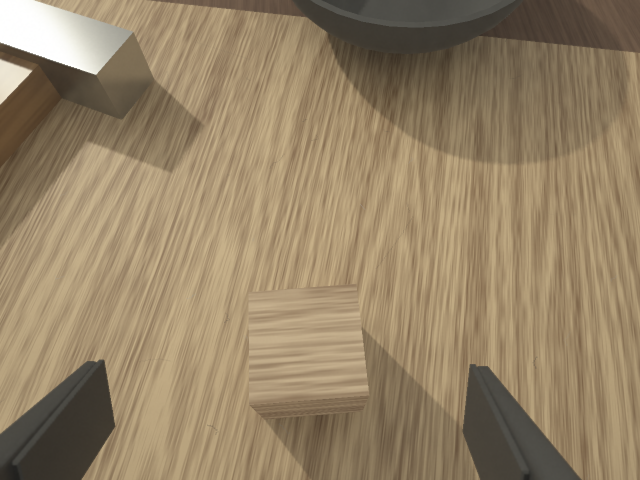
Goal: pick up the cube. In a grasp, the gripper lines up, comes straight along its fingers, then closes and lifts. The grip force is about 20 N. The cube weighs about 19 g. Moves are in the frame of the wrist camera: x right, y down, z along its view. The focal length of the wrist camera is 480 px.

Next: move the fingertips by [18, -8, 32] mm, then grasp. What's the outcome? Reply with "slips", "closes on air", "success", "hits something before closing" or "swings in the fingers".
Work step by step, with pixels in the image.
Open fingertips: [222, 329] and [496, 332]
Their height above the table: 28 mm
Way in: clear.
The fingers overlap it by 13 mm from their tips.
Width at the pads: 31 mm
Once gripped, the pads press on it head-on.
Weight: about 19 g
Center of mass: [308, 354]
The pads can hold that.
Answer: success

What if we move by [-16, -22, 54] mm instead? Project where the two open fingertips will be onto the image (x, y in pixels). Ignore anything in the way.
[132, 275] and [365, 276]

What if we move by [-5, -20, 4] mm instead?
[95, 299] and [436, 302]

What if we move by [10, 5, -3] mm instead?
[151, 421] and [516, 427]

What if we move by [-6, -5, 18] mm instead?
[116, 352] and [419, 356]

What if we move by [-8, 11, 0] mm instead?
[73, 444] and [427, 450]

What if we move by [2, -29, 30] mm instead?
[163, 258] and [441, 260]
